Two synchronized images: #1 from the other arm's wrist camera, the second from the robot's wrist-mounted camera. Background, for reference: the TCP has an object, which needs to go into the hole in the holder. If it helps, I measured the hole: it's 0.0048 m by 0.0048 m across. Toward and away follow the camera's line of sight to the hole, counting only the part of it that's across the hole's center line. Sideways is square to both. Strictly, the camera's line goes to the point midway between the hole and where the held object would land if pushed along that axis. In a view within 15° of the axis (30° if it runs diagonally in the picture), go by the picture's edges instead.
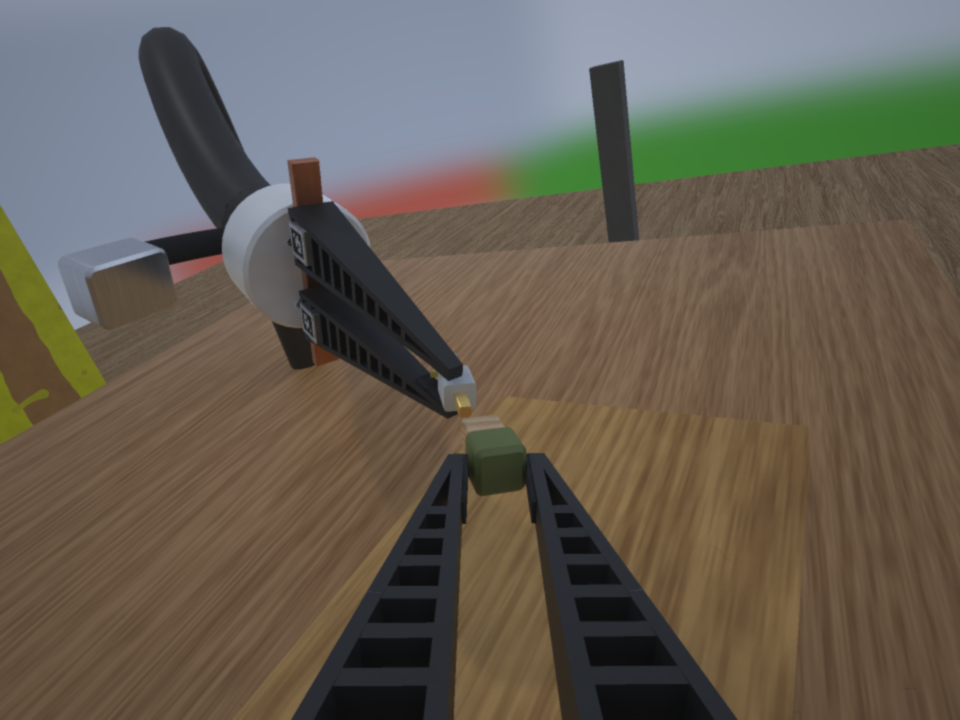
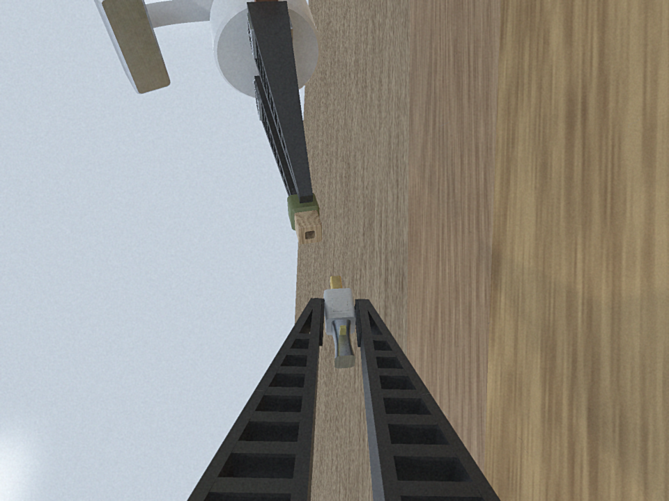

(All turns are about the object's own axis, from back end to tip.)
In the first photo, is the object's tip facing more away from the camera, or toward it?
Toward
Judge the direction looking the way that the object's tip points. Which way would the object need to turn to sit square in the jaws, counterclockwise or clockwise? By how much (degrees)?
1 degree counterclockwise
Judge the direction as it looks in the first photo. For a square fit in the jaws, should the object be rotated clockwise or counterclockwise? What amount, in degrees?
1 degree clockwise
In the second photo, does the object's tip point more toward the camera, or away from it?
Away
